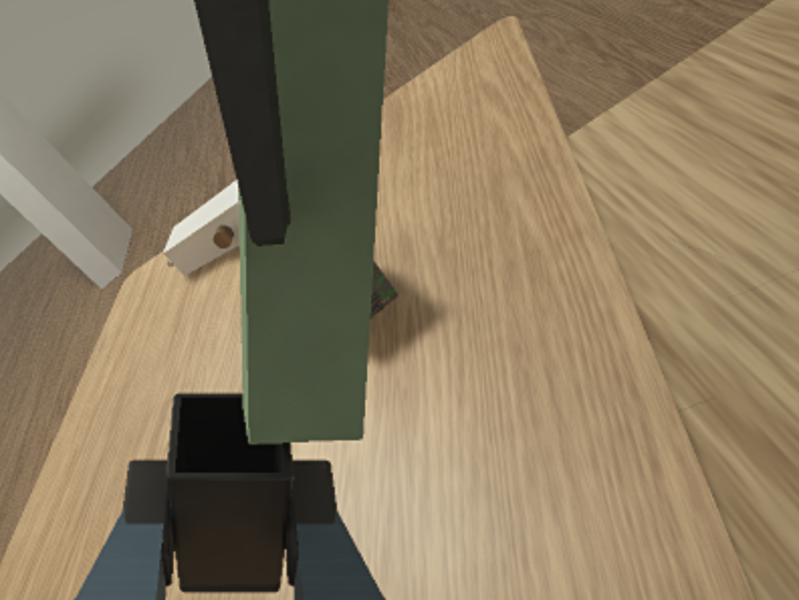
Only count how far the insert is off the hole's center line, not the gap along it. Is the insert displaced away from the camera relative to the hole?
No
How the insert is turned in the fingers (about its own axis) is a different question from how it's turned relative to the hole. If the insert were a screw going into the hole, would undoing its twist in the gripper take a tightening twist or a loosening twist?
It would take a tightening twist of 13.1 degrees.
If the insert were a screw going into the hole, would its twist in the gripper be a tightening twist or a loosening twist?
It would be a loosening twist of 13.1 degrees.
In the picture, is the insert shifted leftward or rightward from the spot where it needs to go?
It's shifted rightward.
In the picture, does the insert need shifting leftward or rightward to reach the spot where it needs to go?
It needs shifting leftward.
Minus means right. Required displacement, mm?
12.7 mm
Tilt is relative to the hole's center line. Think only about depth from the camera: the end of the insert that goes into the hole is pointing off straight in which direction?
Toward the camera
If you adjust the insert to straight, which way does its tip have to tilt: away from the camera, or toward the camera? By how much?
Away from the camera, 23.7 degrees
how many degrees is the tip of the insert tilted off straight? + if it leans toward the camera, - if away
+23.7°
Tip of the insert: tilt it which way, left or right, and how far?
3.4° to the left
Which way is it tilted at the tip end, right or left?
right
